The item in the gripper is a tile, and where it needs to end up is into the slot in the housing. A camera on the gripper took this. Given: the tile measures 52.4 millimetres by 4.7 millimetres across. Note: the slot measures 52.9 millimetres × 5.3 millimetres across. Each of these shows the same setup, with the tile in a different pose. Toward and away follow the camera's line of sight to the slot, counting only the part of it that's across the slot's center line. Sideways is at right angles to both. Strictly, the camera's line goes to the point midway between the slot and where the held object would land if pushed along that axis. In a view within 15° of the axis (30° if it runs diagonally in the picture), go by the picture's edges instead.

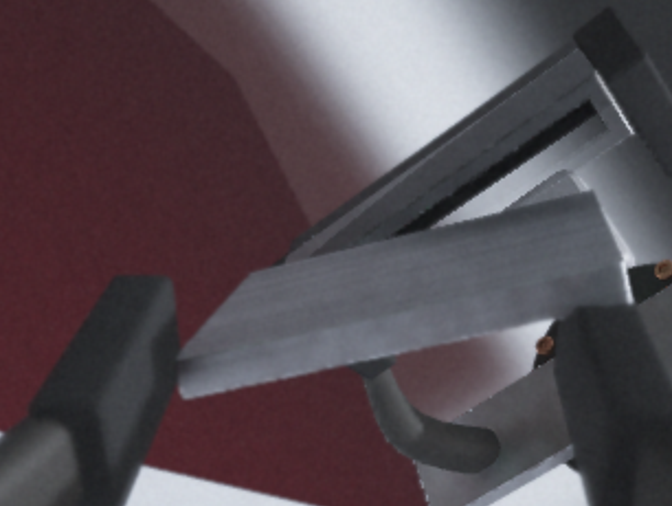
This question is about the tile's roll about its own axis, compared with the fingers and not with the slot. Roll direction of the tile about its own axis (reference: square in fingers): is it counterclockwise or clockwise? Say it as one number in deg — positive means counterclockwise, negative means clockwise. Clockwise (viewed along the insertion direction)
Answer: 15

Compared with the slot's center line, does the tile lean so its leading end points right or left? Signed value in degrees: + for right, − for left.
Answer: 5

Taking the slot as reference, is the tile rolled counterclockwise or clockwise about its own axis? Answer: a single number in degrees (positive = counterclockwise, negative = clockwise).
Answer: -21

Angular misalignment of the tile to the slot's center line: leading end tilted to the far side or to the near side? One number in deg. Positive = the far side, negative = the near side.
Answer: 8
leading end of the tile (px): (418, 247)
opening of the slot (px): (444, 219)
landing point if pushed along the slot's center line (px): (418, 237)

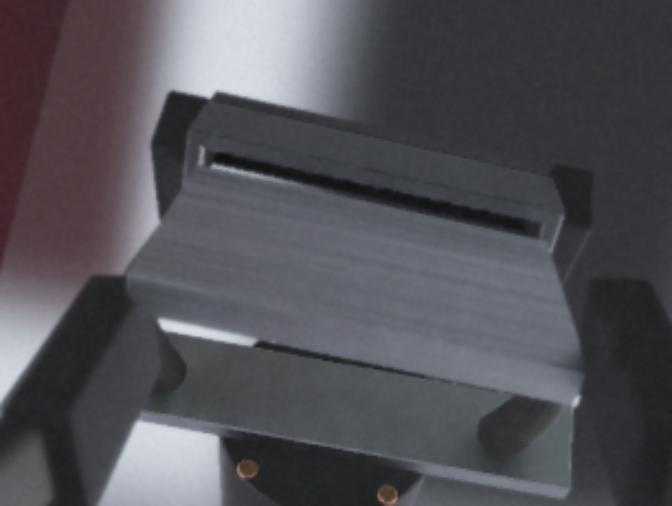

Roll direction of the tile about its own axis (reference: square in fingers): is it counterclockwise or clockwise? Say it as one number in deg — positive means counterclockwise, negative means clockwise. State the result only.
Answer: -13

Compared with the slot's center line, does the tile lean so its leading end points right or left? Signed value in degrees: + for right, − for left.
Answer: 0

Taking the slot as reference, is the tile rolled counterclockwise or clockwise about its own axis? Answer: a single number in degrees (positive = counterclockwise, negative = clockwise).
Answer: 0

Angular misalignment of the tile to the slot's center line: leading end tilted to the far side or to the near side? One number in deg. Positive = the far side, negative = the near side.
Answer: 0
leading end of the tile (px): (370, 218)
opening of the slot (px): (371, 204)
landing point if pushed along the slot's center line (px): (372, 203)

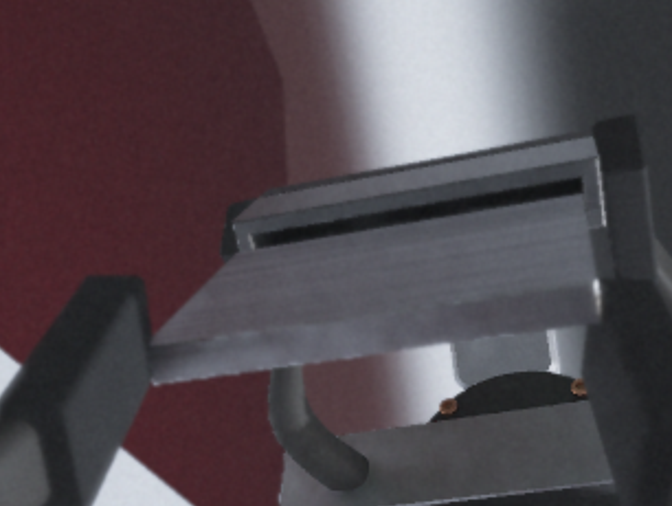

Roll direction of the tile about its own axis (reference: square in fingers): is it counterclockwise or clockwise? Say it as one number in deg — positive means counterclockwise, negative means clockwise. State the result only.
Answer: 12

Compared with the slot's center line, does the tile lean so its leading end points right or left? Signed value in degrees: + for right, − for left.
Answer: 0

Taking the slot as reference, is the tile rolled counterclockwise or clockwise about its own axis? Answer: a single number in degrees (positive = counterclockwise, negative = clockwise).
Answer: 0

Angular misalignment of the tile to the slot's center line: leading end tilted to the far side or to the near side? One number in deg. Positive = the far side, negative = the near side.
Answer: 0
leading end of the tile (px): (404, 239)
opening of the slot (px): (412, 224)
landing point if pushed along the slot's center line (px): (412, 224)

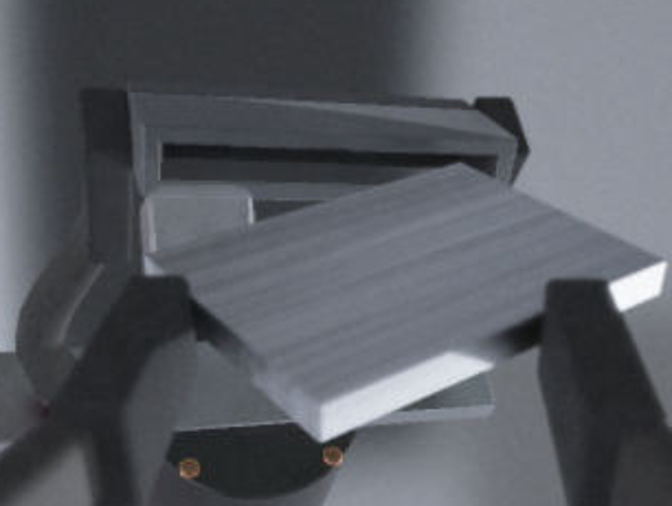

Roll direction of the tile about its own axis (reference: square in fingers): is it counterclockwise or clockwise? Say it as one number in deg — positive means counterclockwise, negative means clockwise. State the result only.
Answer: -2

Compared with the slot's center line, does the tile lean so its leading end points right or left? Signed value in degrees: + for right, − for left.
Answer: -20

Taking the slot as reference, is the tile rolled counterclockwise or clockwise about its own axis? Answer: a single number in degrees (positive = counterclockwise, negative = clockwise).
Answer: 8

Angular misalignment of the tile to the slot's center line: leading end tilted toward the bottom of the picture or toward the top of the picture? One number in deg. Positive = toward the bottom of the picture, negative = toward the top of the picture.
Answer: -2
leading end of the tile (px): (316, 219)
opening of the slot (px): (338, 168)
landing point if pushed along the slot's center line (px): (295, 186)

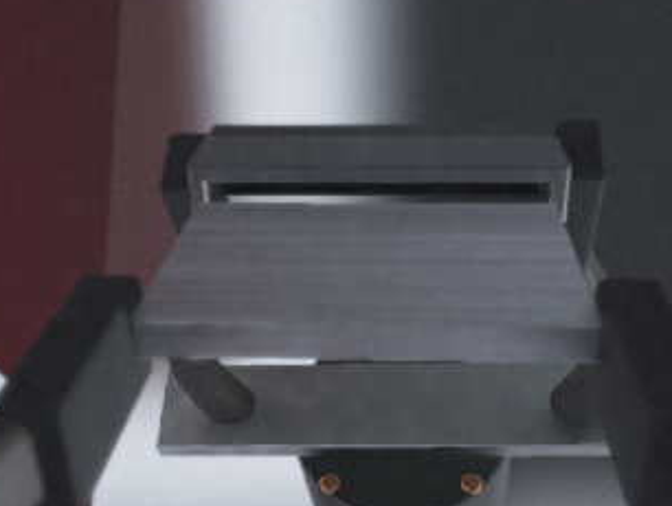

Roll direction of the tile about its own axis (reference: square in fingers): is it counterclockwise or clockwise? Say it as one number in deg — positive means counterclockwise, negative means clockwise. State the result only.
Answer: 0

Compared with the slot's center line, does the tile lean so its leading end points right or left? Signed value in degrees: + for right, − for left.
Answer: 0

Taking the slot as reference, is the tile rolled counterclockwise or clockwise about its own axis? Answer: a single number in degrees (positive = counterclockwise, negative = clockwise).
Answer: 0

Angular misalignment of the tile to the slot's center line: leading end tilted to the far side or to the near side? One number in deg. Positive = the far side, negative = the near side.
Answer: 0
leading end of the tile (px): (375, 218)
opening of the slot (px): (377, 200)
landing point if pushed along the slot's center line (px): (377, 200)

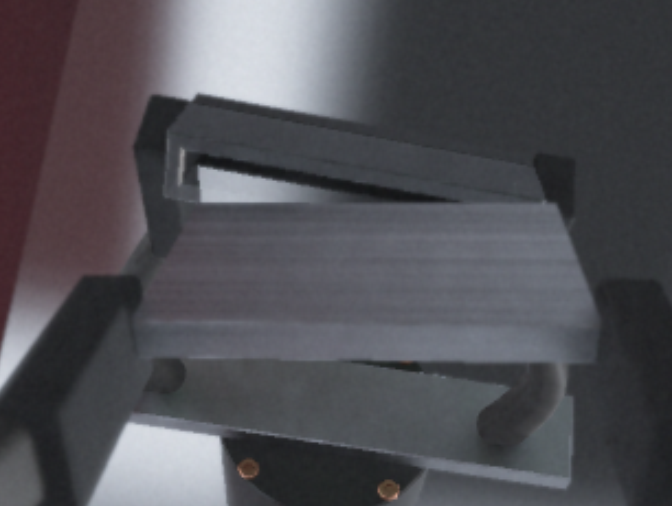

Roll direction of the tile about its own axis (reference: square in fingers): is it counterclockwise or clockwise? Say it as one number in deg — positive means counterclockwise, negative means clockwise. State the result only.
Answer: 0

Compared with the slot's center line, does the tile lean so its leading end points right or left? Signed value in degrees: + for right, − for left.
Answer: 0

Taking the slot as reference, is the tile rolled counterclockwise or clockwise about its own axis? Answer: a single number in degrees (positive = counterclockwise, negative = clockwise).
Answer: 11

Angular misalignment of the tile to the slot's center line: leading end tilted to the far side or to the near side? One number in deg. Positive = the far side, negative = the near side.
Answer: 0
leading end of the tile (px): (375, 218)
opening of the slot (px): (352, 199)
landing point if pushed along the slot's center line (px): (376, 200)
